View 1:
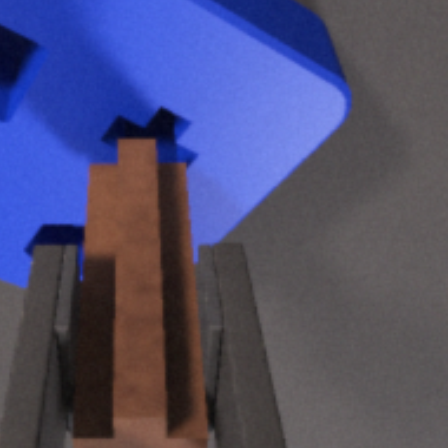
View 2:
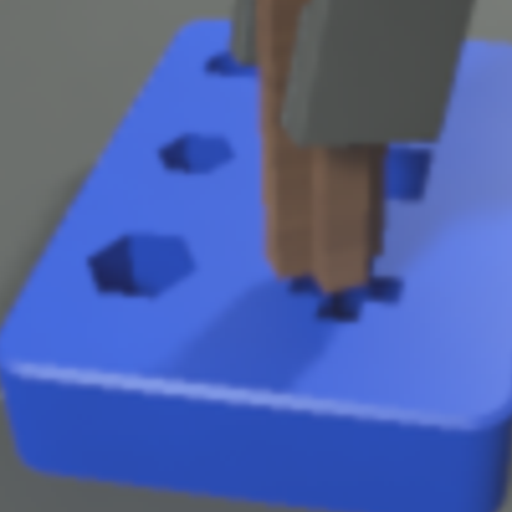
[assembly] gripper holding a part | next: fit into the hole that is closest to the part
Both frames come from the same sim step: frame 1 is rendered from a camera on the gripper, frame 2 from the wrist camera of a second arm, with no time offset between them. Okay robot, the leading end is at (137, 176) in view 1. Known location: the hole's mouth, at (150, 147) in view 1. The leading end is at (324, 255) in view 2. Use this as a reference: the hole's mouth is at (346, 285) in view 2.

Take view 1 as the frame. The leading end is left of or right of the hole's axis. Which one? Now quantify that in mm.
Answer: left, 2.5 mm
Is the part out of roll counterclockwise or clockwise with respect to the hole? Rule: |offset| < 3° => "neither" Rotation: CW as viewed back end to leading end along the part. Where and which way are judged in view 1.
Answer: counterclockwise
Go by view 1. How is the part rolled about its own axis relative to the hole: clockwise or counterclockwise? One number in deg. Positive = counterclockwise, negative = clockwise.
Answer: 32
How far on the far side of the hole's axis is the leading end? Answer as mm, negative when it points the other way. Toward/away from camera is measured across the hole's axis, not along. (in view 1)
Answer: 2.8
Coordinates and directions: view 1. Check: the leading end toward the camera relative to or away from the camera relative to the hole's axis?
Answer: away
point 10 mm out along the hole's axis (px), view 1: (151, 183)
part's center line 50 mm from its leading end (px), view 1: (139, 416)
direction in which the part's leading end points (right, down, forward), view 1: [0.01, -0.75, 0.66]
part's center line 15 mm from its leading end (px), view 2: (324, 177)
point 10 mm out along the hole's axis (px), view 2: (346, 235)
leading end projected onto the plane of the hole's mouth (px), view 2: (324, 280)
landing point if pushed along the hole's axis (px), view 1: (137, 159)
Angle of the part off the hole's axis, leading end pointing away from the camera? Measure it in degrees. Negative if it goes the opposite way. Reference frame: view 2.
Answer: 0
